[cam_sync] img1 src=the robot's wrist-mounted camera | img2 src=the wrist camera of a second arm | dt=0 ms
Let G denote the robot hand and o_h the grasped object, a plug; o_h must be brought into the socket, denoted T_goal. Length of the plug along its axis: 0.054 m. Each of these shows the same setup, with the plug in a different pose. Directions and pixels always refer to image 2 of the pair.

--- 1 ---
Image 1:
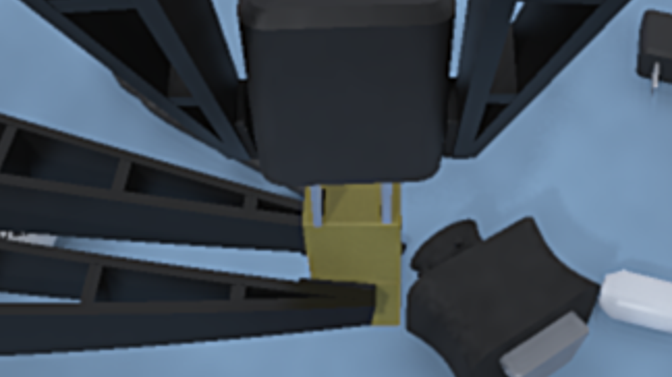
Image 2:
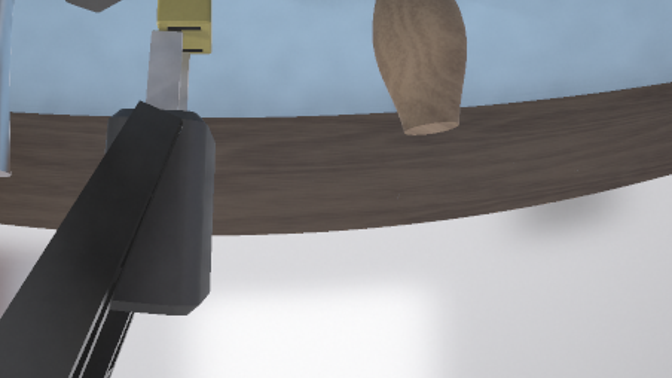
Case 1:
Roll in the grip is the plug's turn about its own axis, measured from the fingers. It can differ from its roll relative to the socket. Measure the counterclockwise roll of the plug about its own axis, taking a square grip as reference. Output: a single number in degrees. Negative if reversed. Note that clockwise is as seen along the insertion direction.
3
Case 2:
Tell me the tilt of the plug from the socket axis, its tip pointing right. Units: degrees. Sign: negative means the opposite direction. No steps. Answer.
2
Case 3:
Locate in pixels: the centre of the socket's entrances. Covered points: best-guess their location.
[185, 40]
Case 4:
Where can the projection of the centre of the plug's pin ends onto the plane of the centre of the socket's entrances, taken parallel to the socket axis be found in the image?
[172, 39]

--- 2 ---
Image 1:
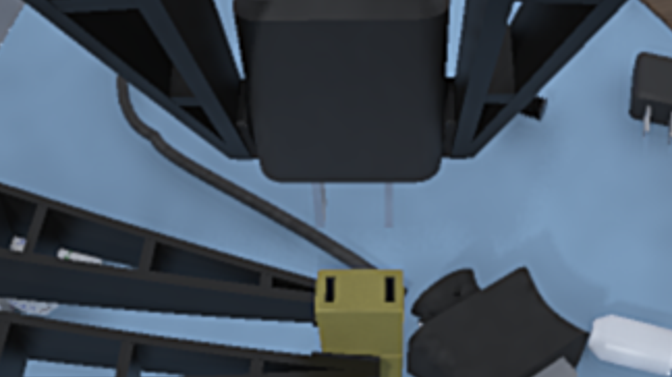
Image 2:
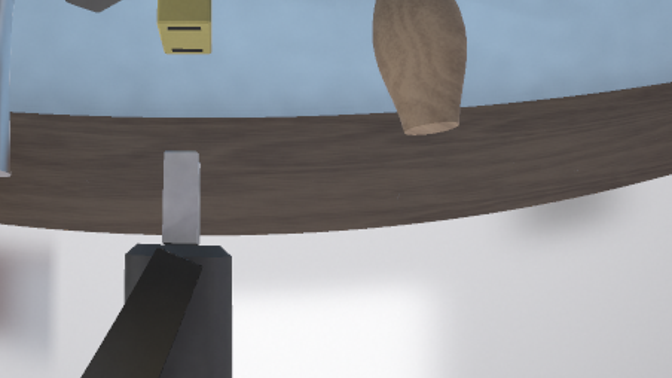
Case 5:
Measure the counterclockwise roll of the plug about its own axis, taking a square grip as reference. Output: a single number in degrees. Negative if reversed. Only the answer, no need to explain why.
0
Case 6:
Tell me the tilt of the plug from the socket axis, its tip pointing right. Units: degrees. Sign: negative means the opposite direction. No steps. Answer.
0
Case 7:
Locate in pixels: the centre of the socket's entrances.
[185, 40]
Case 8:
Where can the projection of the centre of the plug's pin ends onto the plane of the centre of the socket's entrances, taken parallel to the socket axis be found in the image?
[185, 40]

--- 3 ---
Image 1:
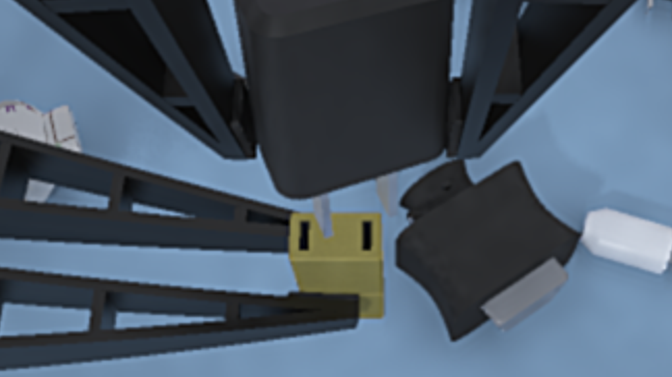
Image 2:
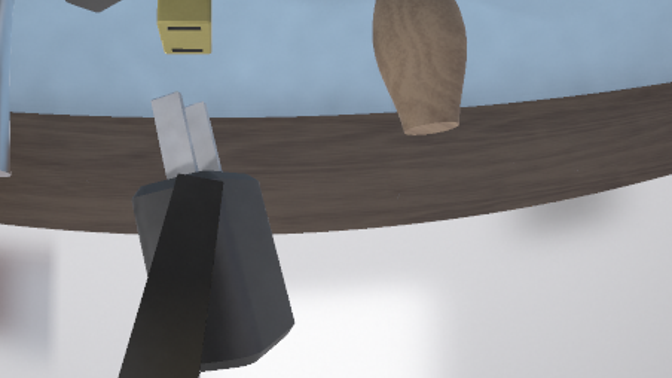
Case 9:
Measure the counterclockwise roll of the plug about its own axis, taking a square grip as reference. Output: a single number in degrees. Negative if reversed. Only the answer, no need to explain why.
22
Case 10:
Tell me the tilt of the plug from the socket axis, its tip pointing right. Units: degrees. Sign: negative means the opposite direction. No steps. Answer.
-13
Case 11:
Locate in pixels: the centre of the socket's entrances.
[185, 40]
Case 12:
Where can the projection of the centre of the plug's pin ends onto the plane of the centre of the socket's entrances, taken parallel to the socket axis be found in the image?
[180, 47]
